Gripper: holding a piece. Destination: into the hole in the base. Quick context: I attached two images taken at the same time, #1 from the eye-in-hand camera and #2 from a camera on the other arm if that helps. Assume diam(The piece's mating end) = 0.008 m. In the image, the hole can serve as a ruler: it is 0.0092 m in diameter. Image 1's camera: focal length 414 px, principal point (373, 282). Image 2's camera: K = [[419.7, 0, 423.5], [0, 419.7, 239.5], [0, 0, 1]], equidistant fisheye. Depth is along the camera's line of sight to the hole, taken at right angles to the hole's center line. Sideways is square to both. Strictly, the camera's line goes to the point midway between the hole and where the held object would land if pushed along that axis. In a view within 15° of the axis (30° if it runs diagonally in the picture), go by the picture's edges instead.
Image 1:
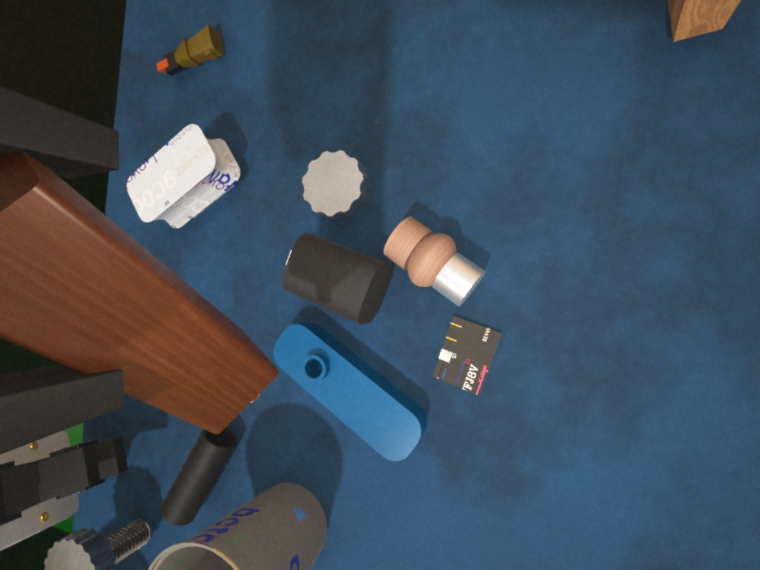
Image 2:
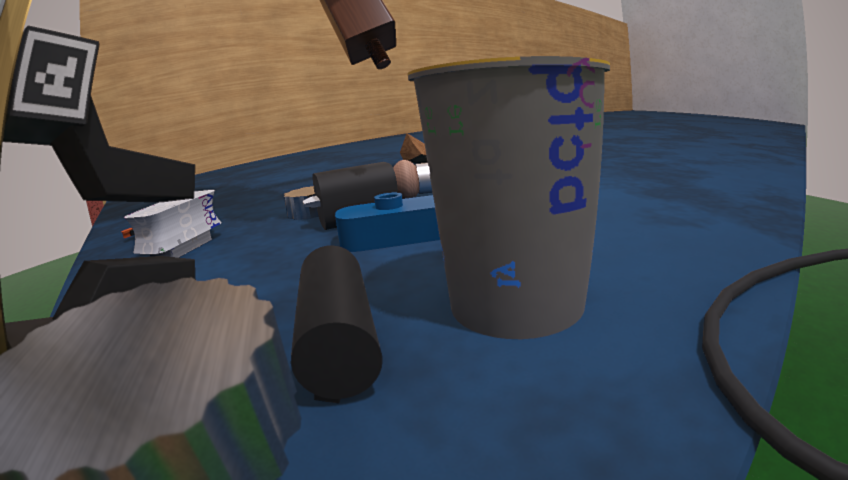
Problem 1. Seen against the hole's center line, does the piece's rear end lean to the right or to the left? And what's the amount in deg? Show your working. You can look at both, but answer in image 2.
Tip at (383, 64)
30 mm back along its center line: (359, 20)
If it were straight, that would be at (378, 5)
The difference has a component of 20.0 px to the left
At about 2.05 px/mm, that's 20.0 / 2.05 = 9.8 mm
Its rear end leans asin(9.8 / 30) = 19° that way, so its tip points to the right
Final answer: Left, 19°
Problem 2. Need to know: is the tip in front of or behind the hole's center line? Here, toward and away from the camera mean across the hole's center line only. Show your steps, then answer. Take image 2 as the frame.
Image 2: tip at (383, 64), hole at (387, 195)
Image 1: tip at (251, 392), hole at (313, 368)
Let g be the gap along the axis, d the offset away from image 2's camera, and s the offset to the right in image 2
s ≈ 4.7 mm
In image 2 it looks 62.9 mm out along the axis: 0.98 g + 0.21 d = 62.9
In image 1 it looks 22.1 mm out along the axis: 0.46 g - 0.76 d - 0.45 s = 22.1
Solving: g = 62.9 mm, d = 6.2 mm
Final answer: Behind
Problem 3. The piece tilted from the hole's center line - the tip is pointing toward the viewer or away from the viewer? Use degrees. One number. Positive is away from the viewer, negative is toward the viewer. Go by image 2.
-24
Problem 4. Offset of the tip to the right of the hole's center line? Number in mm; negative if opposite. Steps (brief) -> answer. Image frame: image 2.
Tip at (383, 64), hole at (387, 195)
Gap along the axis ≈ 62.9 mm
Pushed straight in, it lands at (397, 192)
Its miss has a component of 9.6 px to the right
Scale that way ≈ 2.05 px/mm
Offset = 9.6 / 2.05 = 4.7 mm
Final answer: 4.7
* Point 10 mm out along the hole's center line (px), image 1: (303, 372)
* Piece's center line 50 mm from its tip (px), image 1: (147, 325)
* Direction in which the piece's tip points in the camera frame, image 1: [0.27, 0.54, 0.79]
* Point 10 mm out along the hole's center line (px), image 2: (385, 175)
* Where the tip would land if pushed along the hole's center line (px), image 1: (327, 365)
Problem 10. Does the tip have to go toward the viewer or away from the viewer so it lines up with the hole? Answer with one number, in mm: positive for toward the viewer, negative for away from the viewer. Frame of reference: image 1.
-8.0
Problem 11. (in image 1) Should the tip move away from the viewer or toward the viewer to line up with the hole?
Away
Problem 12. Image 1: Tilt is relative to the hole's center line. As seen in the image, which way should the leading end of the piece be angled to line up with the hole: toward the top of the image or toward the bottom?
top
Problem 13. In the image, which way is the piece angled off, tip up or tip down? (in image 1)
Tip down
